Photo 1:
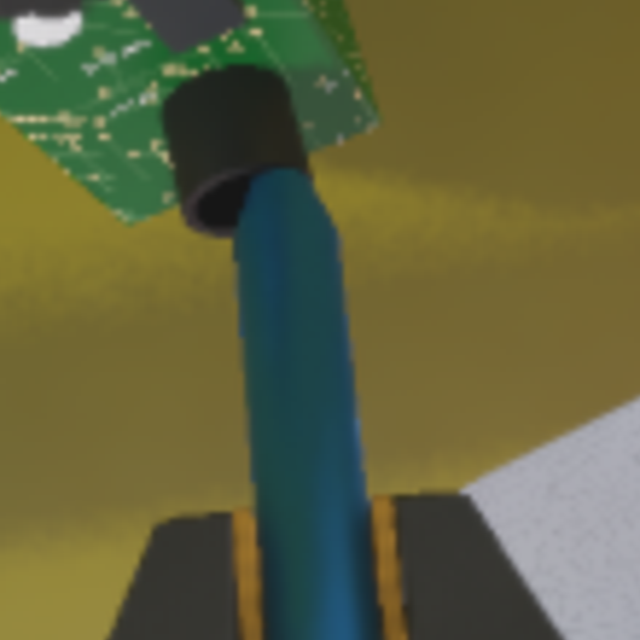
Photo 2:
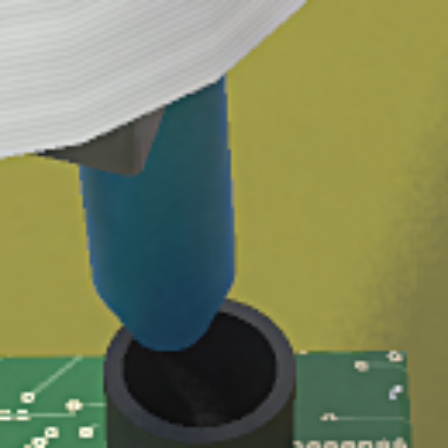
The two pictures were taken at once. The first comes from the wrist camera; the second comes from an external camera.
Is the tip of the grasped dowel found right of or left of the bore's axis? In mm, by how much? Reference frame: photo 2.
2 mm left

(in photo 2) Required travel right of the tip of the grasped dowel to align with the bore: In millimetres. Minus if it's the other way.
2

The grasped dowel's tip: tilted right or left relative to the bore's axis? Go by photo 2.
Right

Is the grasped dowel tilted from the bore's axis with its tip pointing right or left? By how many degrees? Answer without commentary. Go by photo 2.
3 deg right

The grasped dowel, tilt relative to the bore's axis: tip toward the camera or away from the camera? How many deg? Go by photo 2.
7 deg away

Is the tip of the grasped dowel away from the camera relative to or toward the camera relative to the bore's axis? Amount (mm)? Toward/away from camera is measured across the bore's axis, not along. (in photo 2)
4 mm away
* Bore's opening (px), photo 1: [248, 202]
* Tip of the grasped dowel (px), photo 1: [280, 184]
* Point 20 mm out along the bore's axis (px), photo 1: [294, 386]
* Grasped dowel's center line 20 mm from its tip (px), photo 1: [298, 377]
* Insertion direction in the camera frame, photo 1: [-0.23, -0.93, 0.28]
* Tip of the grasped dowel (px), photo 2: [168, 316]
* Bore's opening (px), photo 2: [199, 367]
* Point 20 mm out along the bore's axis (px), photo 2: [199, 157]
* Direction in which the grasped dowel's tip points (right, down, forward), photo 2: [0.04, 0.43, 0.90]
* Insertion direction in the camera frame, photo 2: [0.00, 0.55, 0.84]
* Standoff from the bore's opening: 1 mm
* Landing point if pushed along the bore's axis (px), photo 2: [168, 324]
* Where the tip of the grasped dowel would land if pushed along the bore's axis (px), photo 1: [279, 178]
